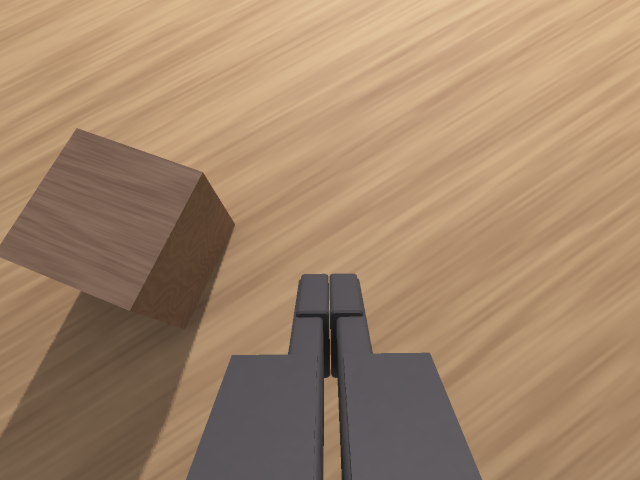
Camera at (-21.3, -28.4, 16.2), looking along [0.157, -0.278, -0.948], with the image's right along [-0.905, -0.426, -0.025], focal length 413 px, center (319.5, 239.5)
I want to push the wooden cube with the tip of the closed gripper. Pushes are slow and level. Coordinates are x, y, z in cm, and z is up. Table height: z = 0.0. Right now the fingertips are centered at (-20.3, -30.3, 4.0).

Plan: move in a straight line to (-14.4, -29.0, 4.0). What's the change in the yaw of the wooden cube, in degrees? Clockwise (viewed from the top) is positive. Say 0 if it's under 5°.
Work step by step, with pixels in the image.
The push goes from (329, 302) to (138, 261).
In the image, it goes mostly left.
The center of mass is at (135, 236). Projected to the push's height, it's at (112, 220).
The push's line passes below the center of mass.
Pushing left, below the center of mass, turns it clockwise.
Answer: 15

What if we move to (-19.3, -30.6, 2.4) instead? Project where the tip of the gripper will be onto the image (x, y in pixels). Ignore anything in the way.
(306, 291)

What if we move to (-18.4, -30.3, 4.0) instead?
(272, 276)
